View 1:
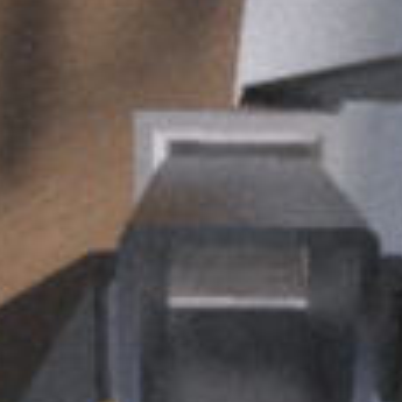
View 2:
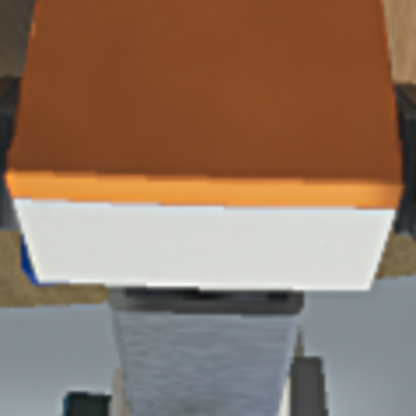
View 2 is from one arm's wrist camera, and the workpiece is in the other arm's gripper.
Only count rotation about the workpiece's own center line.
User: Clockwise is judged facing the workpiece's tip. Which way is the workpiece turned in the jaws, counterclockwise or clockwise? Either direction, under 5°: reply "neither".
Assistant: neither
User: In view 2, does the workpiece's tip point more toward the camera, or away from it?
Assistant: toward
